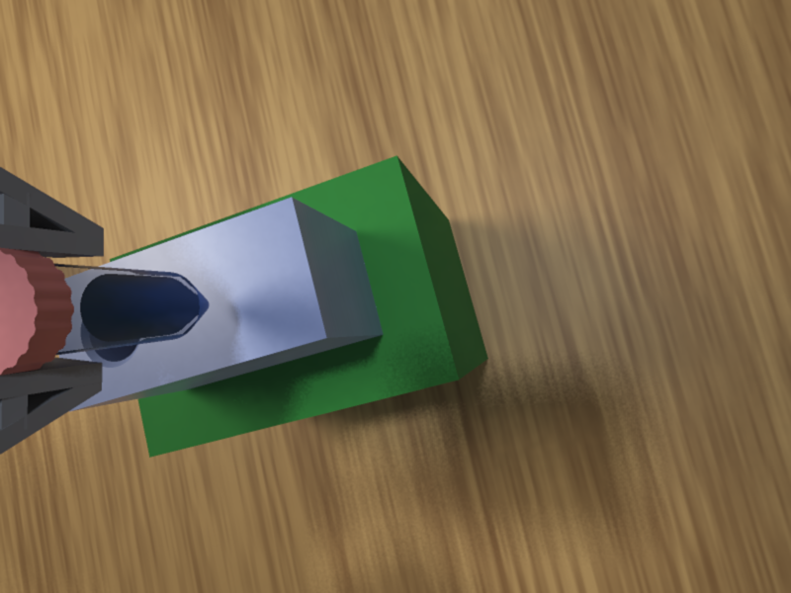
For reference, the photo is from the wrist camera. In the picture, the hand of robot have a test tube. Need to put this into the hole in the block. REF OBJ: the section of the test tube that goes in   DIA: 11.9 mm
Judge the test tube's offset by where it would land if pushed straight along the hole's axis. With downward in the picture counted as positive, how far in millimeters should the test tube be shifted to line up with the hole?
+5.7 mm
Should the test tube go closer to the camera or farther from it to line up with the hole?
Farther
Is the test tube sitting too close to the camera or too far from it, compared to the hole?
Too close
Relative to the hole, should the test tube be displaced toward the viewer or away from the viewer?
Away from the viewer
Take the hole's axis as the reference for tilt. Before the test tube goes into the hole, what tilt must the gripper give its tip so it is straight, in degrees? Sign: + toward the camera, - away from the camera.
+4°
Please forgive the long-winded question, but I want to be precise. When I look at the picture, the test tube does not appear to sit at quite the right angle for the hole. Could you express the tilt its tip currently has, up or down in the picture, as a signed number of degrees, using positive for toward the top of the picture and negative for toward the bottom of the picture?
+3°
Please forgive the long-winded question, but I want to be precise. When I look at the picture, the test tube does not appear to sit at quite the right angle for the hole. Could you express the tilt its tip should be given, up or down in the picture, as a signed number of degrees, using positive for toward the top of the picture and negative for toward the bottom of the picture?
-3°
